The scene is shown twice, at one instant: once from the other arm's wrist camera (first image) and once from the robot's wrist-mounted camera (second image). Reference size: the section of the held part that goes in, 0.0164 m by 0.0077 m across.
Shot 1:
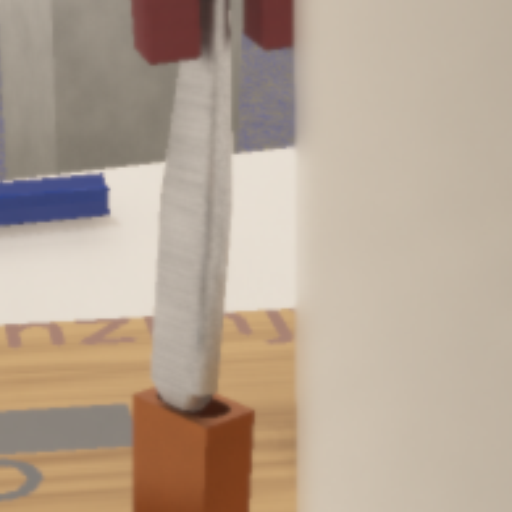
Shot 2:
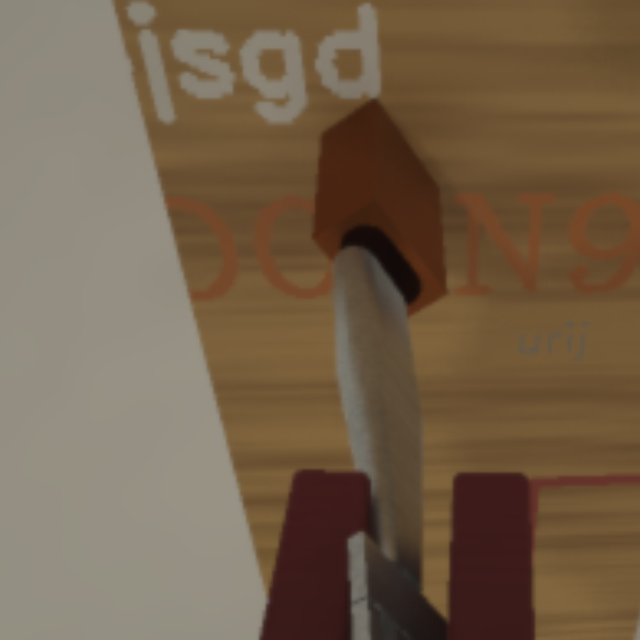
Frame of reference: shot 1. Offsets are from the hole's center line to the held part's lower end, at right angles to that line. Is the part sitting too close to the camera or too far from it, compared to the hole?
Too close
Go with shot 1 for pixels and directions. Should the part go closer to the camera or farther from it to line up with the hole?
Farther
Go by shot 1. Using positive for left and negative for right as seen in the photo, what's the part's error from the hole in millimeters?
+2.1 mm
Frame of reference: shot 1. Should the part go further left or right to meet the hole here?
right
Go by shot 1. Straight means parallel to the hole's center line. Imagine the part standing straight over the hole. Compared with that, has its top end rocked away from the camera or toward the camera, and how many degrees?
Away from the camera, 6 degrees.
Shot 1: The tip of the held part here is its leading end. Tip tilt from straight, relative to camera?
6° toward the camera.
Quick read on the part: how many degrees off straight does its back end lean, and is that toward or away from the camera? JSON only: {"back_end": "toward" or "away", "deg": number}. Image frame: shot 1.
{"back_end": "away", "deg": 6}
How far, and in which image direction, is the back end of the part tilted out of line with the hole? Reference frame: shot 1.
3° to the right
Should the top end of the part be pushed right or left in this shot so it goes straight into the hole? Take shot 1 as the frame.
Left.
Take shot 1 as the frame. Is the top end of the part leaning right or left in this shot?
Right.
